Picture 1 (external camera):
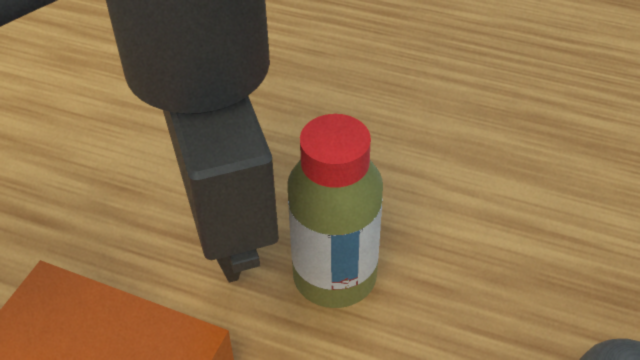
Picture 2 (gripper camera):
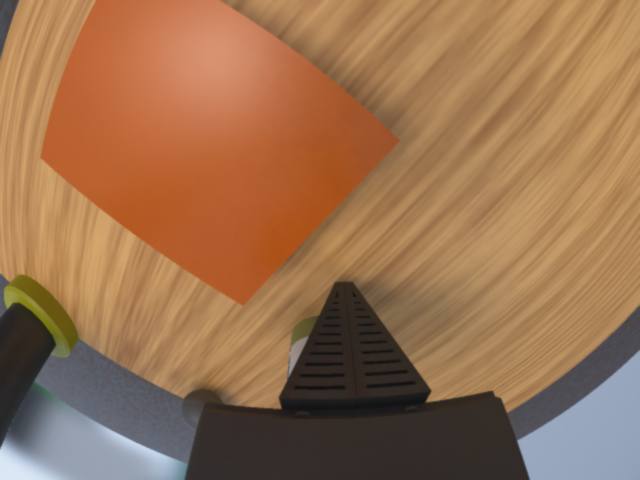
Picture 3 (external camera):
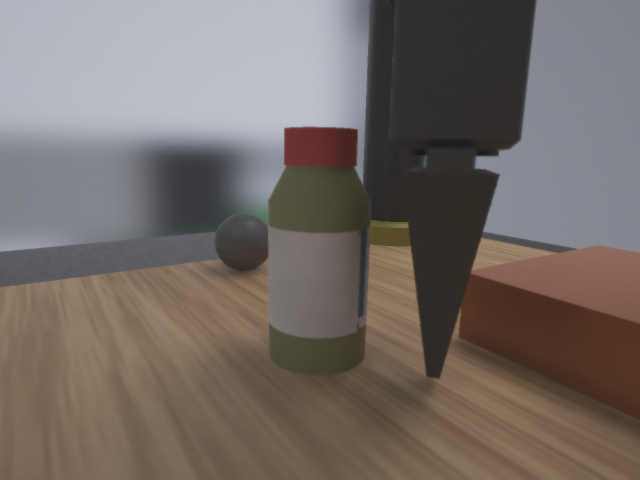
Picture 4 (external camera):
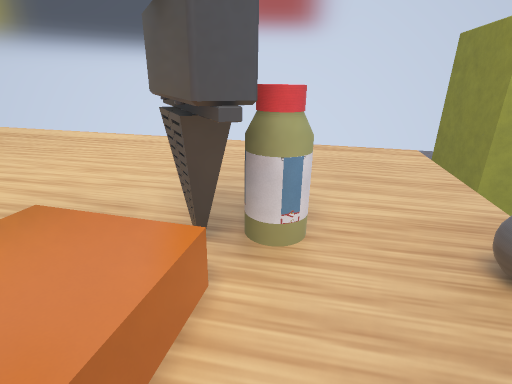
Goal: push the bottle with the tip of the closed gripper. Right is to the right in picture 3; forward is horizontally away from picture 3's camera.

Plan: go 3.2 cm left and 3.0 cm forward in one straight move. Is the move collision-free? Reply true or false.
false
